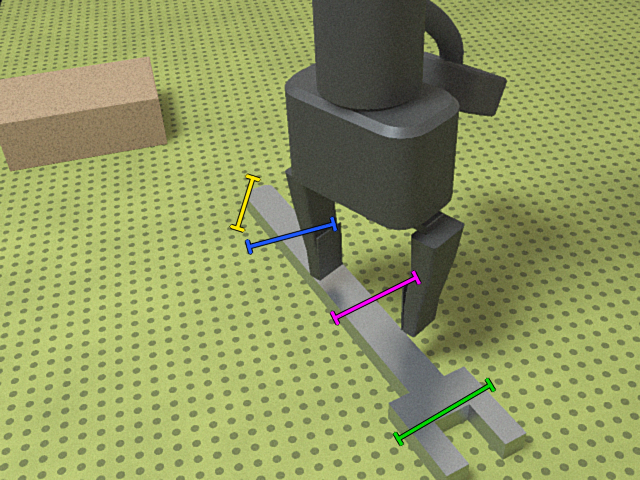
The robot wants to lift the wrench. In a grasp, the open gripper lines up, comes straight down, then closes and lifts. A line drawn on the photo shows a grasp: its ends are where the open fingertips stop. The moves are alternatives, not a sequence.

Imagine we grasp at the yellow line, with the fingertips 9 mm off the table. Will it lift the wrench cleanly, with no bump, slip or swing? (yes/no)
no

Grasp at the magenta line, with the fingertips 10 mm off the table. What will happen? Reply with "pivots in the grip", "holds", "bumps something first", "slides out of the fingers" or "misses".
holds
